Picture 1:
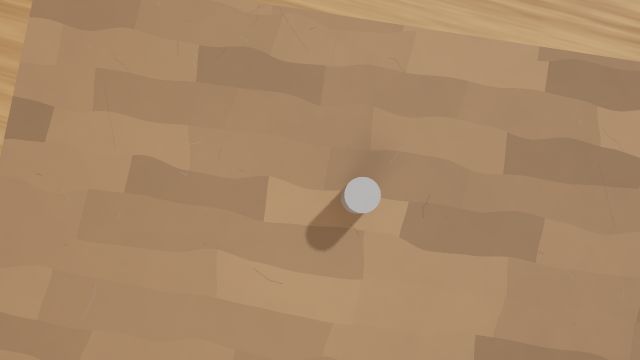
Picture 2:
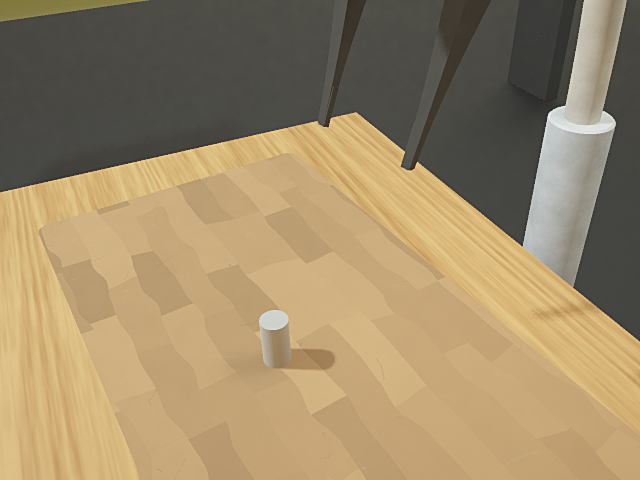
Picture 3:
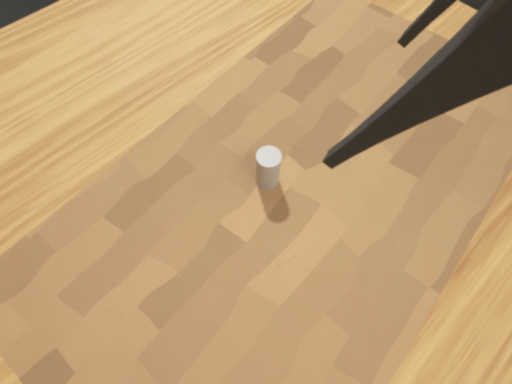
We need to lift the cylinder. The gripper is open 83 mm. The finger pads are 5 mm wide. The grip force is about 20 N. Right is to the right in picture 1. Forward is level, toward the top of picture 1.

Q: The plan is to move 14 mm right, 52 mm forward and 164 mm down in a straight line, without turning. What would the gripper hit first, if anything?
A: Nothing
